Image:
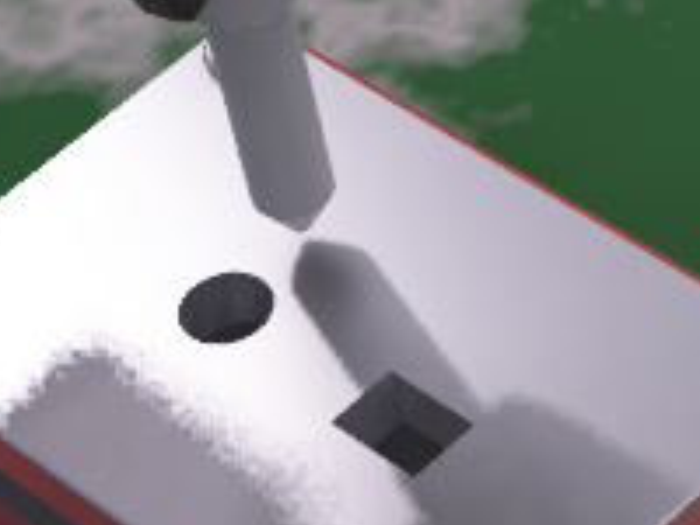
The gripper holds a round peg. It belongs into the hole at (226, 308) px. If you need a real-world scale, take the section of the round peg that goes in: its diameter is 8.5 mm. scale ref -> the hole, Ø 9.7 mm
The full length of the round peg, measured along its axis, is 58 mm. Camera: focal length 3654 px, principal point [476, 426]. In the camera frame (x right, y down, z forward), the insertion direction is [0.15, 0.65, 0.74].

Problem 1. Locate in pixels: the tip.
[302, 225]
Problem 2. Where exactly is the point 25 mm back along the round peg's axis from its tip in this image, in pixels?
[254, 38]
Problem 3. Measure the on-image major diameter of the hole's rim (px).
99 px
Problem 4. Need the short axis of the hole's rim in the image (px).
70 px
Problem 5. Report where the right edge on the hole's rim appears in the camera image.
[273, 294]
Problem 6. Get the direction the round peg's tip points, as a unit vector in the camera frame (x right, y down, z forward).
[0.14, 0.66, 0.74]
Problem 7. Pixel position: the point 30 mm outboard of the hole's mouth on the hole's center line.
[160, 86]
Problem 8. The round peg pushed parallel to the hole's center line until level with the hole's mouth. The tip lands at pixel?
[305, 236]
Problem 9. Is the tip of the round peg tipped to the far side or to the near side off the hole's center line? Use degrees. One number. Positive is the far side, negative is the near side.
0
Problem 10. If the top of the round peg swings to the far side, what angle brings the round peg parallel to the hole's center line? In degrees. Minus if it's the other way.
0
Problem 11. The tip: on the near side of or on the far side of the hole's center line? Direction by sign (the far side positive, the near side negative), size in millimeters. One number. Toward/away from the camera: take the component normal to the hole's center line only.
6.6
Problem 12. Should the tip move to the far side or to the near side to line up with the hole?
near side
